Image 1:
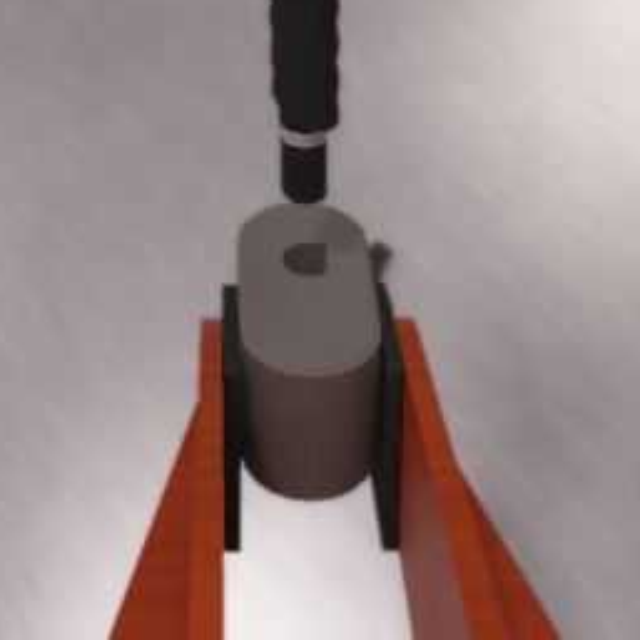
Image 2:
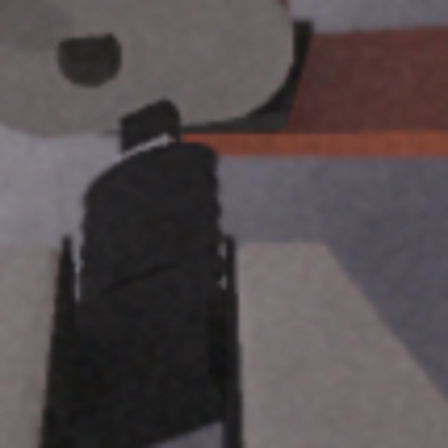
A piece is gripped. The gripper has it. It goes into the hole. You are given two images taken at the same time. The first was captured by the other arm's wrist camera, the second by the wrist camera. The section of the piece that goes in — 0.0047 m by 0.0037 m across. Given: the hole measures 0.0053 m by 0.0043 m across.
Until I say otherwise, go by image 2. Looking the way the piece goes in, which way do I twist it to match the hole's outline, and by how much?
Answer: Clockwise, 19°

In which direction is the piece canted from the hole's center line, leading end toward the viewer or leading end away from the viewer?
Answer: toward

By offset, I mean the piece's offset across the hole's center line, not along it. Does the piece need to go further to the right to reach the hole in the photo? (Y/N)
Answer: N

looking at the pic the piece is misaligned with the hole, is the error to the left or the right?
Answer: to the right
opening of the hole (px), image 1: (309, 258)
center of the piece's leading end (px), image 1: (306, 189)
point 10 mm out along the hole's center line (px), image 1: (311, 174)
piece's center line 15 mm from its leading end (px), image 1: (304, 48)
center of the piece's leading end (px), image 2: (150, 121)
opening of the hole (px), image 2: (88, 56)
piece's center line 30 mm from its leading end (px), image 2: (149, 334)
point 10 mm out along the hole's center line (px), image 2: (83, 108)
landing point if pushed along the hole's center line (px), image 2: (152, 59)
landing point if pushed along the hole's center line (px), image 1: (304, 291)
